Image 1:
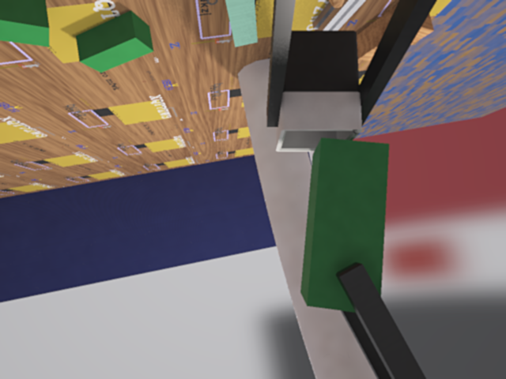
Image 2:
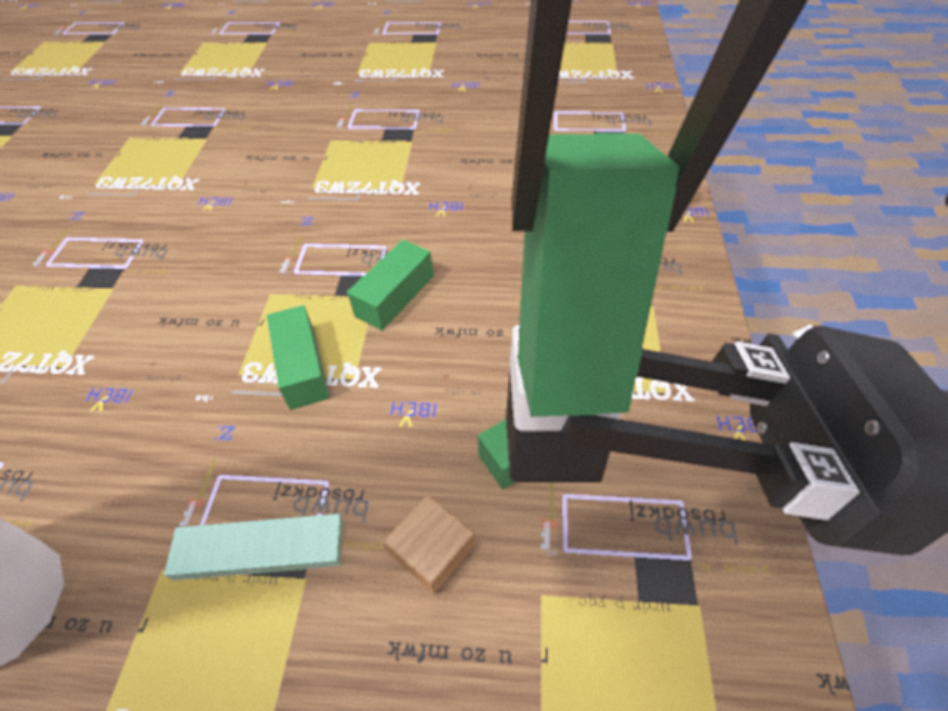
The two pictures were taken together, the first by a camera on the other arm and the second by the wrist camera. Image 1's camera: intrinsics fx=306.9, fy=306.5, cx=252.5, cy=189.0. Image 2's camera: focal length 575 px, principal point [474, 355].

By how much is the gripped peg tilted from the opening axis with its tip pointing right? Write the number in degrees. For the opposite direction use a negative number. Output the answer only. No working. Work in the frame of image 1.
6
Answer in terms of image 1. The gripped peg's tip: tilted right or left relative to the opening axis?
Right
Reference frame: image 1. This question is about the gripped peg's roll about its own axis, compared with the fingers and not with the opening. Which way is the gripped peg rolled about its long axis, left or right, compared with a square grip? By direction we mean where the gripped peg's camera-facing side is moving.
Left
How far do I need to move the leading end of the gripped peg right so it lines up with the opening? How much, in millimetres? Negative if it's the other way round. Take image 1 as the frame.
-14.4
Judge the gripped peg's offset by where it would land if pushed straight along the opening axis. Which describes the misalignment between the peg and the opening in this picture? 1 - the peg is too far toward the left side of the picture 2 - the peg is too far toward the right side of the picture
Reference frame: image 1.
2
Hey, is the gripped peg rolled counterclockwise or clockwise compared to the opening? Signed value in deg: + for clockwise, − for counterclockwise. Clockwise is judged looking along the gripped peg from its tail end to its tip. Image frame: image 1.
-3
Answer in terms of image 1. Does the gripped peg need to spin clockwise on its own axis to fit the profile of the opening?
Yes
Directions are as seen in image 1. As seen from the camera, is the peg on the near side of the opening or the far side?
far
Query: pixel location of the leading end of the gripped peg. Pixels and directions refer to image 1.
[347, 149]
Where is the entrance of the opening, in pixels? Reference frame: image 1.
[314, 141]
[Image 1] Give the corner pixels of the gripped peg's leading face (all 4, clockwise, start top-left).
[321, 137], [389, 143], [368, 159], [312, 154]
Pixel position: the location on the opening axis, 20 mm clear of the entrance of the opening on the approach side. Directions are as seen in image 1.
[315, 184]
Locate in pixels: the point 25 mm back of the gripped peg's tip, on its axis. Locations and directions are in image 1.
[343, 202]
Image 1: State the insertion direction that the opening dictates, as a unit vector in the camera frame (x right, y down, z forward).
[0.00, -0.99, 0.15]
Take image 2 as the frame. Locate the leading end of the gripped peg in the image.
[569, 384]
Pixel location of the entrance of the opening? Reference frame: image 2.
[567, 358]
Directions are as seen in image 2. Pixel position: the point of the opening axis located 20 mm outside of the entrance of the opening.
[575, 308]
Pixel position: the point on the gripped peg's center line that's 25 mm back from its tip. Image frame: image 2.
[578, 312]
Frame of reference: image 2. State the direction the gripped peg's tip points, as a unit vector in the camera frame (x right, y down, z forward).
[0.00, 0.82, 0.58]
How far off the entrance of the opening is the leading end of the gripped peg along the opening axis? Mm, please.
3.2 mm
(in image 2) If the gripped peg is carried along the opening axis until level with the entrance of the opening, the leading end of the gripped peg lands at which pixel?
[568, 391]
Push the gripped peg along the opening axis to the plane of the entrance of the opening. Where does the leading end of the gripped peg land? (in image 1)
[346, 142]
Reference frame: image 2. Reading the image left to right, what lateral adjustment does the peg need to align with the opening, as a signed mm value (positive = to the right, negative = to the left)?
-2.2 mm
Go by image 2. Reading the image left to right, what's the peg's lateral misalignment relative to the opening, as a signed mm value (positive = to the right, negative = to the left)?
+2.2 mm
